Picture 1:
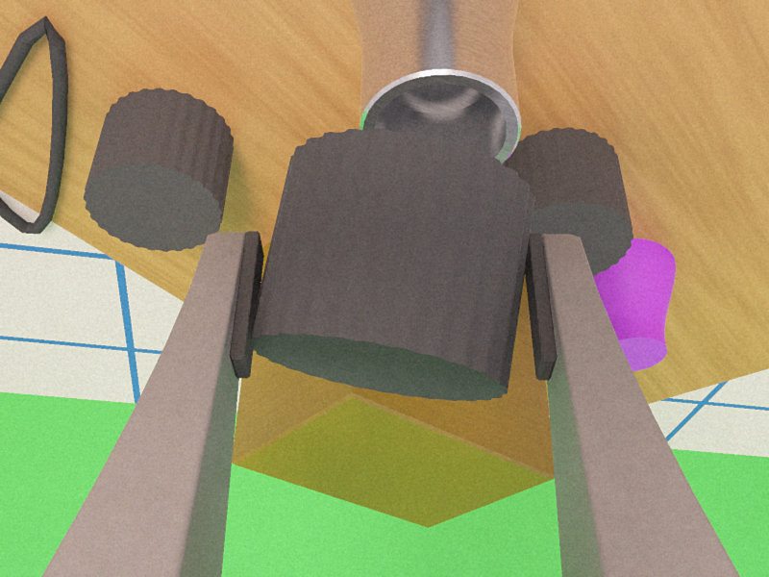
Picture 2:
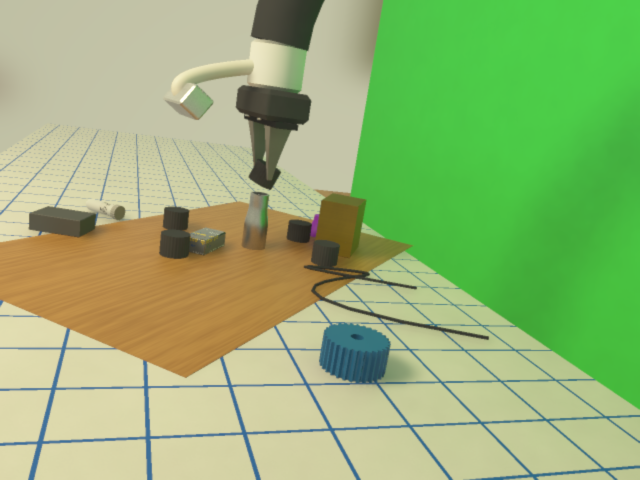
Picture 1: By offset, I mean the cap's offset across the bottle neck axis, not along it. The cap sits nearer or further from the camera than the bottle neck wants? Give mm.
Nearer, 3.4 mm.
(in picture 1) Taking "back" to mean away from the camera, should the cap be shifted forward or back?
back
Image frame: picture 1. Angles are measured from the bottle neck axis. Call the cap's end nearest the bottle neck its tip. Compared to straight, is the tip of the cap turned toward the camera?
Yes
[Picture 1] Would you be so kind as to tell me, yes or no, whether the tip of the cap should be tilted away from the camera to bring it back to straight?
Yes
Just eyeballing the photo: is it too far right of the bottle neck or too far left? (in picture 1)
It's too far left.
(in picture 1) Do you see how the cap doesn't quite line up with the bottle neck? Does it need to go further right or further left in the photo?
It needs to go further right.
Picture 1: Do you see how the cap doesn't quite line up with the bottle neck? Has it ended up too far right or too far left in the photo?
It's ended up too far left.
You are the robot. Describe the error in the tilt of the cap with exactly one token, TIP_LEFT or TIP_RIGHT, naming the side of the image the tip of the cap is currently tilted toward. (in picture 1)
TIP_RIGHT
